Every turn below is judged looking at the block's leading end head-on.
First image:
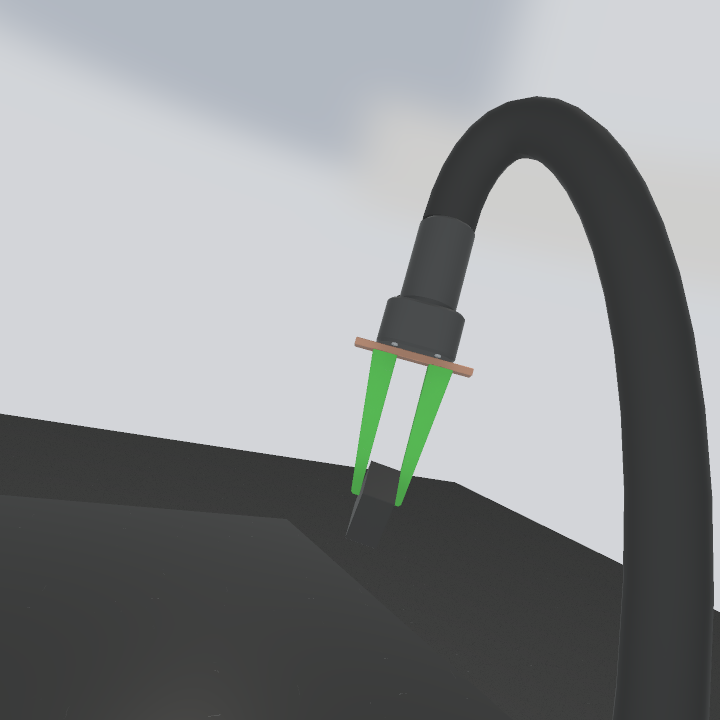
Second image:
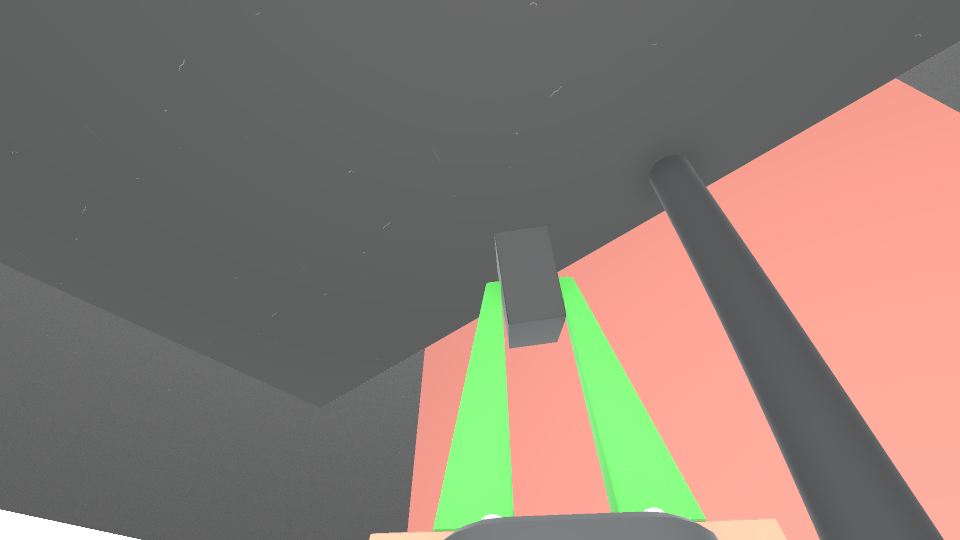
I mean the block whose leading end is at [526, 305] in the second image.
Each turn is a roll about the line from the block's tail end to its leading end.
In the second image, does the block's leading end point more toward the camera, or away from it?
away

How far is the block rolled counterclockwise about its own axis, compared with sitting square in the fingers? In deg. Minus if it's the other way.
-4.6
